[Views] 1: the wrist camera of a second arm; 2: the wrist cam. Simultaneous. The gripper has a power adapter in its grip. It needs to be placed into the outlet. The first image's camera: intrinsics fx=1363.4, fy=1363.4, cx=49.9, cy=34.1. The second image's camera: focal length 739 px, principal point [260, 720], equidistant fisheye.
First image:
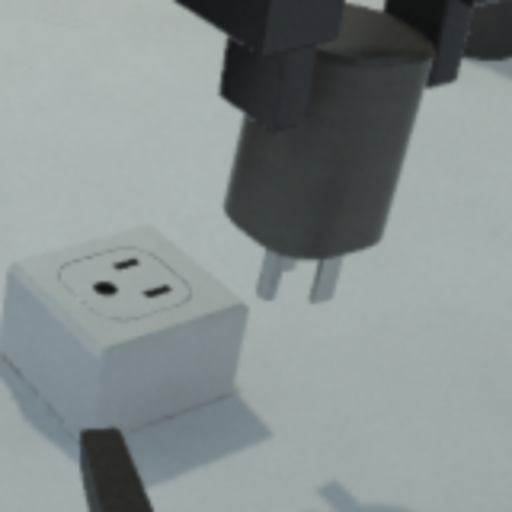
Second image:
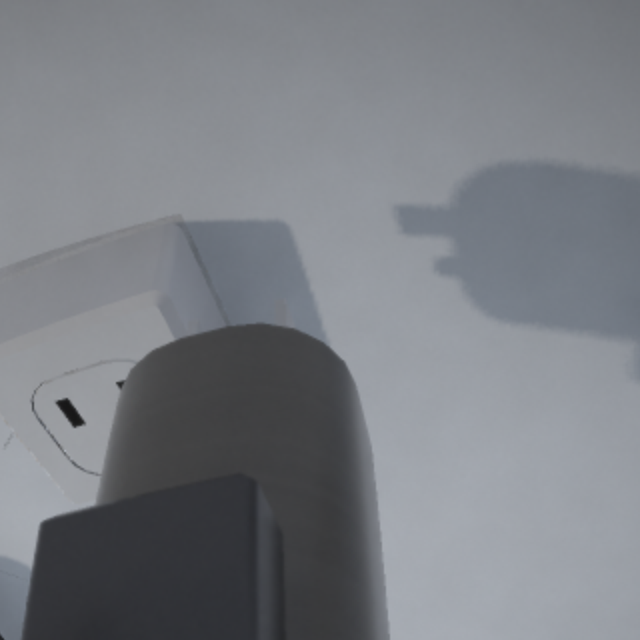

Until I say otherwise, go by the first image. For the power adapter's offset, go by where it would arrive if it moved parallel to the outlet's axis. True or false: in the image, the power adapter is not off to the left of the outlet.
True

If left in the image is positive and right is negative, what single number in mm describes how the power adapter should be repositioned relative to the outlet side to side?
+36.8 mm

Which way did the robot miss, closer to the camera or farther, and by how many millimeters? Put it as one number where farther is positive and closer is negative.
-10.9 mm

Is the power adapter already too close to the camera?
Yes

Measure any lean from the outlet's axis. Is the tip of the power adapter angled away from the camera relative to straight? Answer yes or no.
no

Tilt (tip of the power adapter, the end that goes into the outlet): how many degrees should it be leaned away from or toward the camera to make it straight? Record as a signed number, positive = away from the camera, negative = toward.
2°

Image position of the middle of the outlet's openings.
[125, 282]

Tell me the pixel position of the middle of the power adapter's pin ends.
[284, 290]

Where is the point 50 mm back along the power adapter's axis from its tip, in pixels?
[334, 94]

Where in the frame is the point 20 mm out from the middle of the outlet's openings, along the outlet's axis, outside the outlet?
[136, 212]

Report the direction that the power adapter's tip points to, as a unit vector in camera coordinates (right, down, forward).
[-0.15, 0.91, 0.38]

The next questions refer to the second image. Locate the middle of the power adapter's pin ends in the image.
[253, 351]

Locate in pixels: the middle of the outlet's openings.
[112, 422]

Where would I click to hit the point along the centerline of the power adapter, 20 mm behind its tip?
[249, 441]

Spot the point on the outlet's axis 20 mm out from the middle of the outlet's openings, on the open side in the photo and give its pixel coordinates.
[98, 501]

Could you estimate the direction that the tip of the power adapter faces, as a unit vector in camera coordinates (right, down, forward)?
[0.02, -0.90, 0.43]

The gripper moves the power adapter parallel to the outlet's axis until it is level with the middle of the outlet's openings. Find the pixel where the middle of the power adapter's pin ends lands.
[254, 299]

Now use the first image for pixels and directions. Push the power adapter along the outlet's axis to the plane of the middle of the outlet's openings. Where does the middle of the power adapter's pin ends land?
[273, 341]

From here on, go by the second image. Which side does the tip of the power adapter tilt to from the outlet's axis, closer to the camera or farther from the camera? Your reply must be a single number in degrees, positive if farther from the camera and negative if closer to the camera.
2
